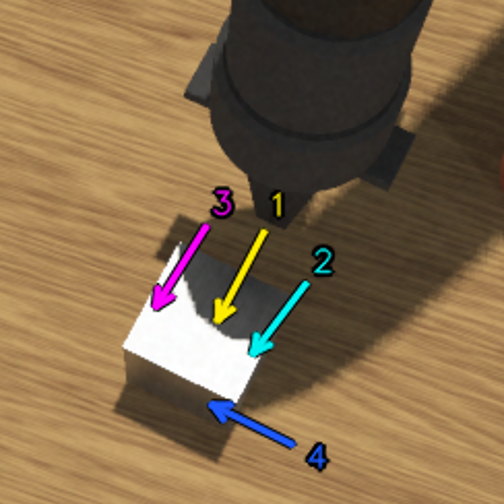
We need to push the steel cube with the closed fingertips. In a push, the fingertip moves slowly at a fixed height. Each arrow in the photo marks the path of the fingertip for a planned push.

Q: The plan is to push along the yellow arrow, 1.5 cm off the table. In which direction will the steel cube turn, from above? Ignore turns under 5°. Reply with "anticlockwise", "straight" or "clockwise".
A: straight

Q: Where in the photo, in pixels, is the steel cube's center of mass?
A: (204, 340)

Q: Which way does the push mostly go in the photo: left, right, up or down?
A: down

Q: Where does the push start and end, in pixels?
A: From (264, 231) to (217, 319)
